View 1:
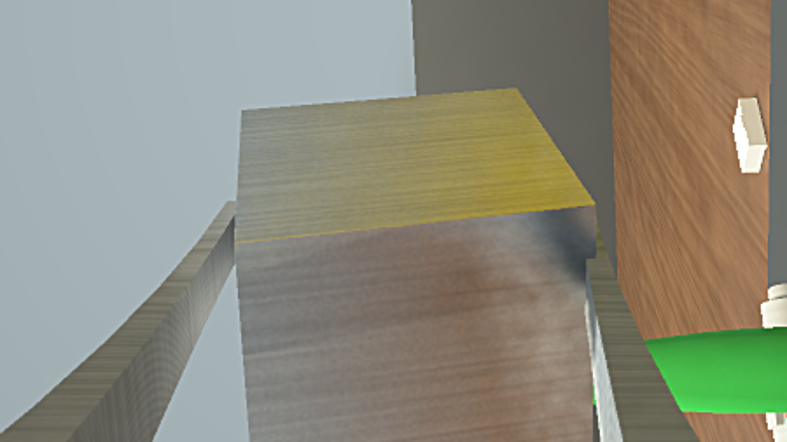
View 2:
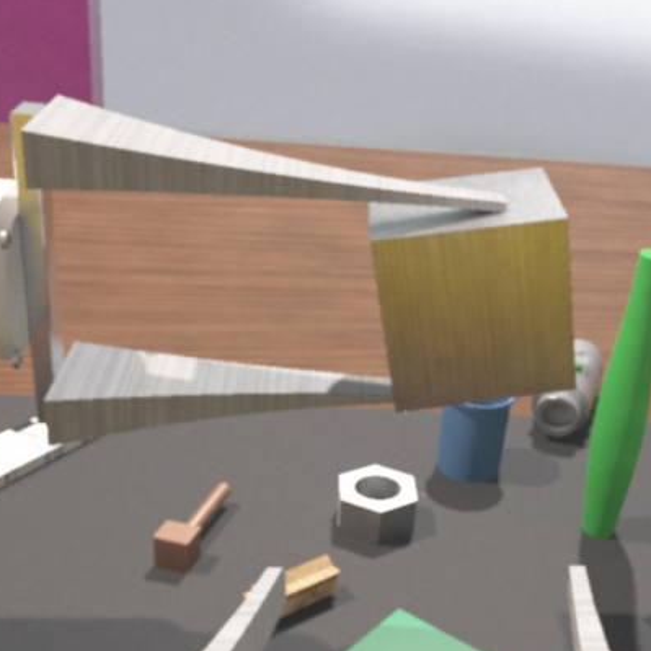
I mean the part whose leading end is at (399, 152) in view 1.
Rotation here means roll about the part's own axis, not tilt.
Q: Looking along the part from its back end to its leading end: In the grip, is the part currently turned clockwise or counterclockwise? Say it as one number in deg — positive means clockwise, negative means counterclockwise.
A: +12.5
